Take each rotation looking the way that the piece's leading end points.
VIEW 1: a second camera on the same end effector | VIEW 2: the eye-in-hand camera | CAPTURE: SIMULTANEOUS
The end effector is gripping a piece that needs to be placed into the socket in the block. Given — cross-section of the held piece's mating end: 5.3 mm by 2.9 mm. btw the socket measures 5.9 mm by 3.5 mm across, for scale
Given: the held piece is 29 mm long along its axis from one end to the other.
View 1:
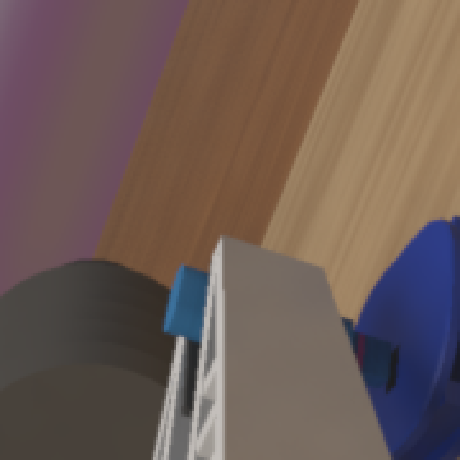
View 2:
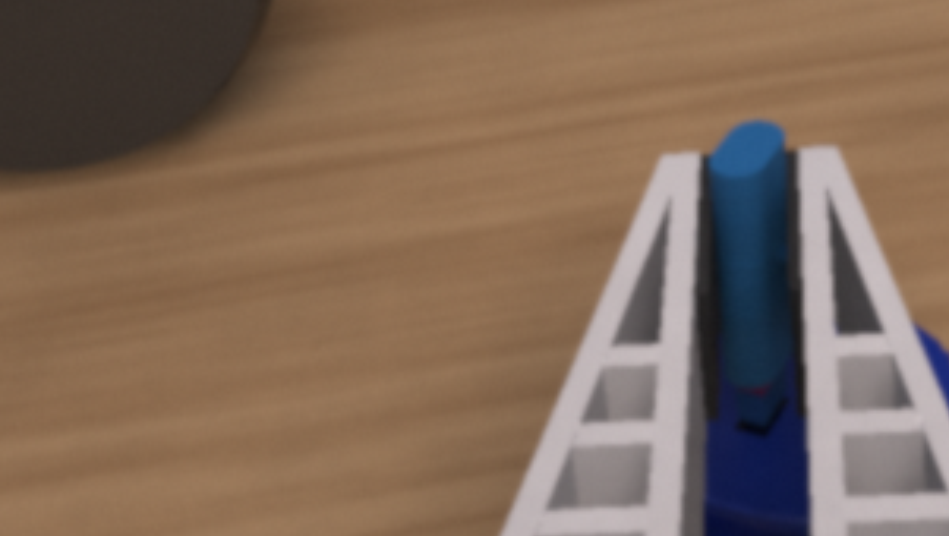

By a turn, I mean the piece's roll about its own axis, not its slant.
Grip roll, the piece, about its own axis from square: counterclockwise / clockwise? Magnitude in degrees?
clockwise, 25°
